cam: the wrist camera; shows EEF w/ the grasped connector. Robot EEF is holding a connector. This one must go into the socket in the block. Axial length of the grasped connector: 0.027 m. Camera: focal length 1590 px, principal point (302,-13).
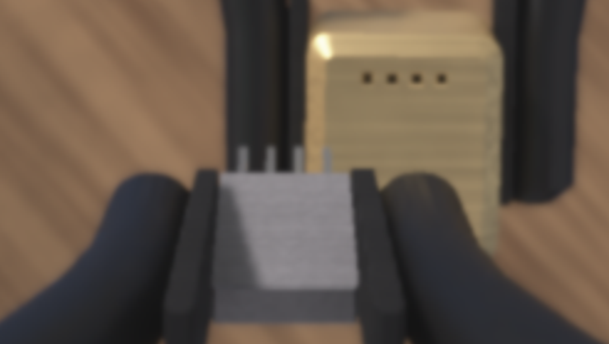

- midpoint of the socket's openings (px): (404,79)
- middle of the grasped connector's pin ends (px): (285,150)
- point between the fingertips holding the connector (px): (285,212)
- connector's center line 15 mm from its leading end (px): (284,231)
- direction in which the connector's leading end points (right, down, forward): [-0.01, -0.35, 0.94]
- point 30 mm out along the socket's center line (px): (417,152)

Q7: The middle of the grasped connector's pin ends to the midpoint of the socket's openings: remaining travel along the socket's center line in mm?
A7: Unclear from nearly end-on: about 7 to 24 mm. A look from the side would help.
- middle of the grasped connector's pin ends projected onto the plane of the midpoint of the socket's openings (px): (292,106)
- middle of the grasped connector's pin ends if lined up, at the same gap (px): (411,120)

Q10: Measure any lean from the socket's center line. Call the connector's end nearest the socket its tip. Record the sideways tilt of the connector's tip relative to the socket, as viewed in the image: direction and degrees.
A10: Left, 2°

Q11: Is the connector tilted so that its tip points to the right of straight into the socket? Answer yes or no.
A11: no

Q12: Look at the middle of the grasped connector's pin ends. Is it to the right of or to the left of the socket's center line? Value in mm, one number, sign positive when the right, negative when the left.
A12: -11.6

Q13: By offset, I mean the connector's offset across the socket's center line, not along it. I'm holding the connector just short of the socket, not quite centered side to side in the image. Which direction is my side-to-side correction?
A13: Rightward.

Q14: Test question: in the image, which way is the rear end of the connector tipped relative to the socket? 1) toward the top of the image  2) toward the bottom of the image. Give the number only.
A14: 2

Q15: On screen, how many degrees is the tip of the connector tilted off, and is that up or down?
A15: 12°, up

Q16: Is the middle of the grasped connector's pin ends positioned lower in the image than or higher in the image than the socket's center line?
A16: lower

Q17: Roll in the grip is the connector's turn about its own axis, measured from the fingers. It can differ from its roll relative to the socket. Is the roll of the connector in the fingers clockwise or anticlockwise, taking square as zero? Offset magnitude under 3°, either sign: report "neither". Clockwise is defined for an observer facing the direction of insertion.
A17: neither
